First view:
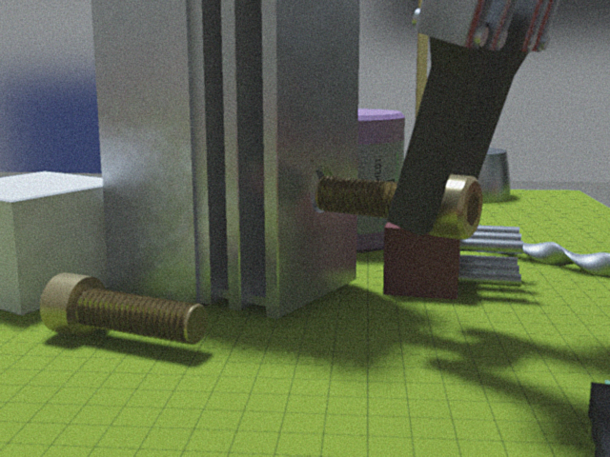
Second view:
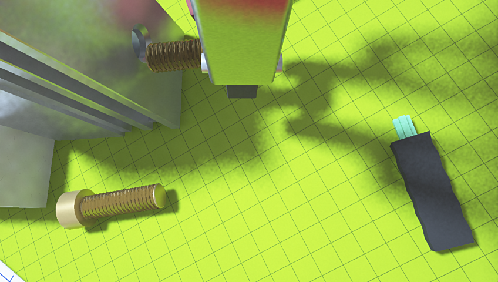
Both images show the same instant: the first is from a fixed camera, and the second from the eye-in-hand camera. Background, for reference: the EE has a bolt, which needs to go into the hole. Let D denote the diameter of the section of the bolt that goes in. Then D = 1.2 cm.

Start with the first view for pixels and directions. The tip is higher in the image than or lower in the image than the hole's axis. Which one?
Lower
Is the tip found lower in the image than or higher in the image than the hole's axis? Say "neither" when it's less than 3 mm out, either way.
neither
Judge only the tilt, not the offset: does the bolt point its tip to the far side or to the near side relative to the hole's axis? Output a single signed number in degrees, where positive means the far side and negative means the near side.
1
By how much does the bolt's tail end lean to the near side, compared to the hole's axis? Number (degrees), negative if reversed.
1
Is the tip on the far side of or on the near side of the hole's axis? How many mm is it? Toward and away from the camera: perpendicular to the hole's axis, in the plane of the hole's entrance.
Near side, 7.2 mm
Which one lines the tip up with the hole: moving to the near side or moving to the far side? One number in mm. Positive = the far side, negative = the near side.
7.2
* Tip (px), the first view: (323, 193)
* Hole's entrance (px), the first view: (322, 189)
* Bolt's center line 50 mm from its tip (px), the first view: (470, 208)
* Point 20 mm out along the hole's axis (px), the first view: (375, 194)
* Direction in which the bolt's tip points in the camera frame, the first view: [-0.84, -0.12, 0.54]
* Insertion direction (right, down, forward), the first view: [-0.84, -0.11, 0.52]
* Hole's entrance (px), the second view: (142, 43)
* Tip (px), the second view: (152, 58)
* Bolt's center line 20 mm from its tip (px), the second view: (197, 53)
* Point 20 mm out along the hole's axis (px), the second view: (186, 37)
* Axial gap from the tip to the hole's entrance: 4.9 mm
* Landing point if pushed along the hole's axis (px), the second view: (141, 59)
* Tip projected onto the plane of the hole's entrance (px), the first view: (310, 192)
